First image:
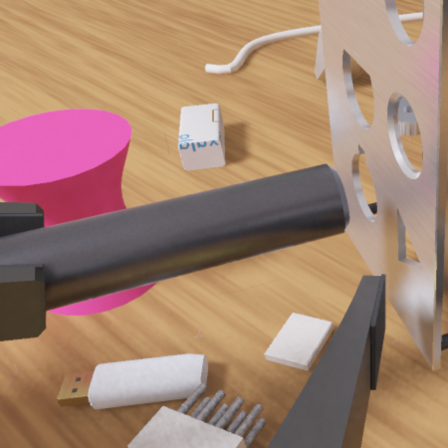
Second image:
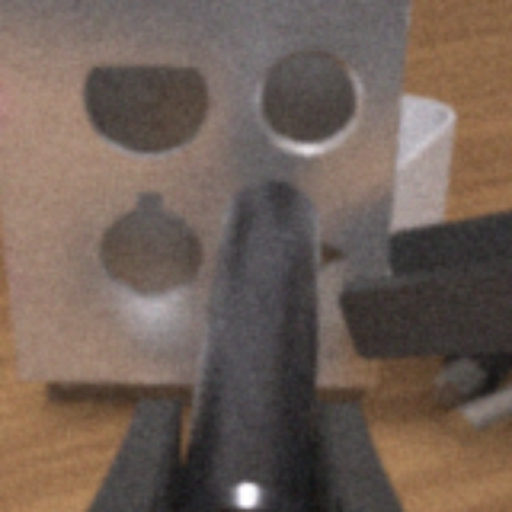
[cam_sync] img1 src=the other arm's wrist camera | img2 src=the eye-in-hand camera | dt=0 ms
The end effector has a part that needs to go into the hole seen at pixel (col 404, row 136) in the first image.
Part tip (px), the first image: (340,197)
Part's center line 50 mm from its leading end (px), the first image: (165,239)
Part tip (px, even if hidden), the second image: (271,220)
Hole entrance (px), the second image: (309,103)
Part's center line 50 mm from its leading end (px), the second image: (260,348)
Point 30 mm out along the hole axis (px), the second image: (313,158)
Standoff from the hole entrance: 17.4 mm
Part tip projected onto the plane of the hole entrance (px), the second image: (271,186)
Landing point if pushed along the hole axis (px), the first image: (394,183)

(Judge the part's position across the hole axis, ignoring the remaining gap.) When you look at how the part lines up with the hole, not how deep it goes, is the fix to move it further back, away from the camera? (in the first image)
No

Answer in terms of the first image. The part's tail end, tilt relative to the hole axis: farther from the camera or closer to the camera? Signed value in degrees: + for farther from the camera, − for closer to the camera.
3

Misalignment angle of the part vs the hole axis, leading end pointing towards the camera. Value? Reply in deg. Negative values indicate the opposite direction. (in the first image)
3

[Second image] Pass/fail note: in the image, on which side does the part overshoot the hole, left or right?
Left

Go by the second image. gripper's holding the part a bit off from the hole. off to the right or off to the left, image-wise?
to the left

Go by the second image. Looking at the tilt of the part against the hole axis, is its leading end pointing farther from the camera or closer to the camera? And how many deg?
Closer, 1°

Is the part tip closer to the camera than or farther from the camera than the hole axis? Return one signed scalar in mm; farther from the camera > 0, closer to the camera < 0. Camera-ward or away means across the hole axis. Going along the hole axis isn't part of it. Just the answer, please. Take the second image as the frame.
19.7

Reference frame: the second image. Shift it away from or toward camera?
Toward
